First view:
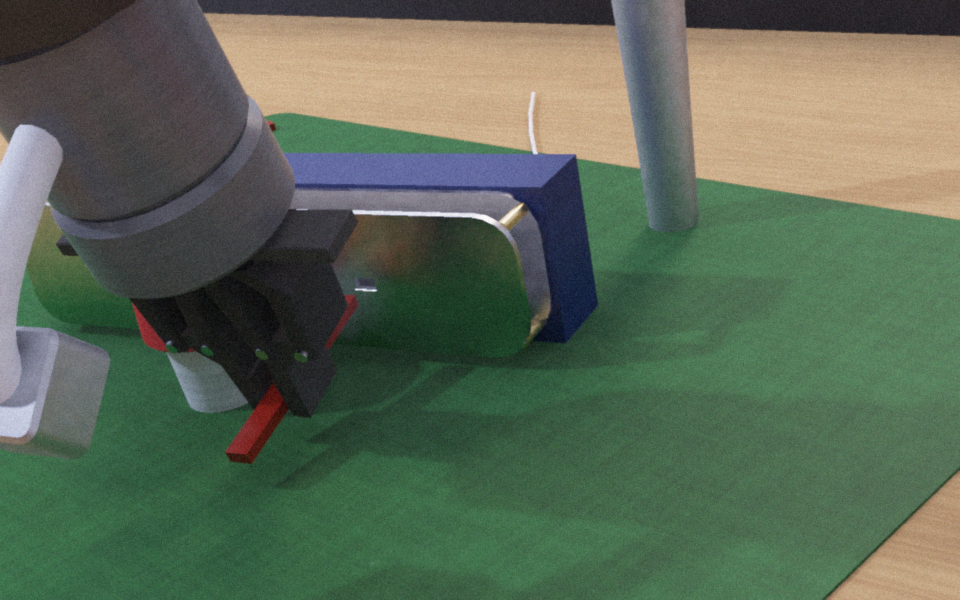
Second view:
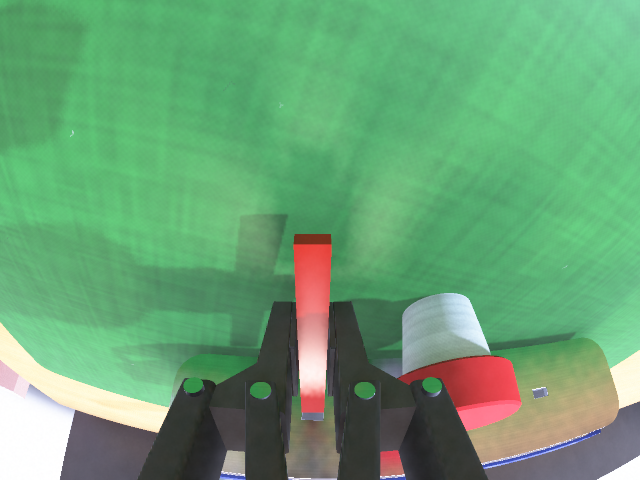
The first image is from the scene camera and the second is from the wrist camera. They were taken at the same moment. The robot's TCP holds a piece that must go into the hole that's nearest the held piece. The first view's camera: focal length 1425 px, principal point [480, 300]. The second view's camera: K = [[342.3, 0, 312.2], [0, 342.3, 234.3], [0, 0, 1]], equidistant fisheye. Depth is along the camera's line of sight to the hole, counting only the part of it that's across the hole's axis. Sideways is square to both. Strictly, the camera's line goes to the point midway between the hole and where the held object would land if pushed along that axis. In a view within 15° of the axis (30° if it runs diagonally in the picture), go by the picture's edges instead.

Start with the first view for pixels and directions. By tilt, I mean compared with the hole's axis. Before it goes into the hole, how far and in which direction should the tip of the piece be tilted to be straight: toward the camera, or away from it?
8° away from the camera

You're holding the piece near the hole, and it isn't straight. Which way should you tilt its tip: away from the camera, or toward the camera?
away

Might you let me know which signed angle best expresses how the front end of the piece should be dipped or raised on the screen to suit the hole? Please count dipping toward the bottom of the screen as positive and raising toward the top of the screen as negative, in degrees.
+11°
